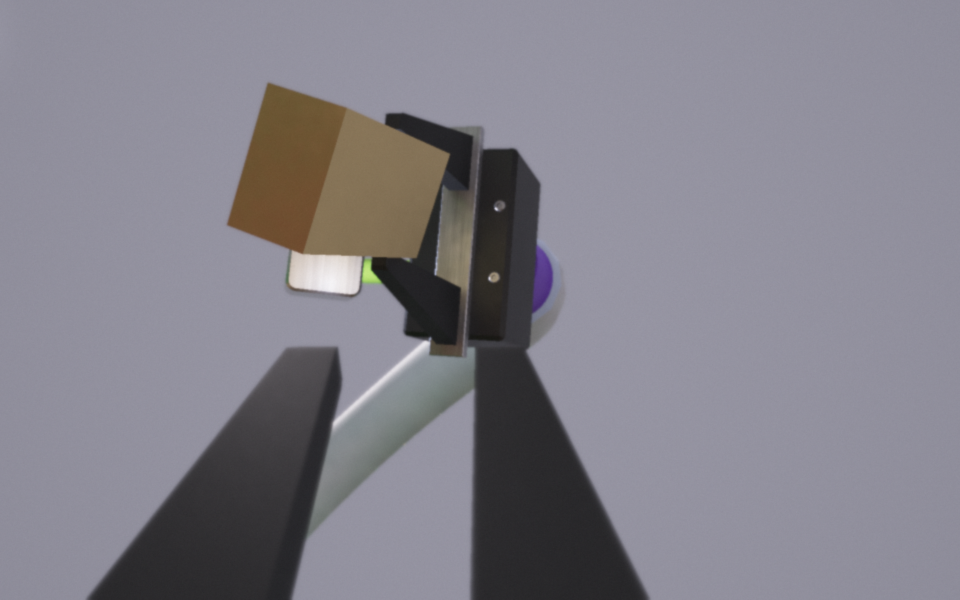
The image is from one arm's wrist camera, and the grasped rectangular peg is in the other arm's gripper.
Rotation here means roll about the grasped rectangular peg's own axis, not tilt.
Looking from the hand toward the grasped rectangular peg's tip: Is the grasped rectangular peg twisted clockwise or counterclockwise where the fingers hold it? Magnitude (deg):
17.8° counterclockwise
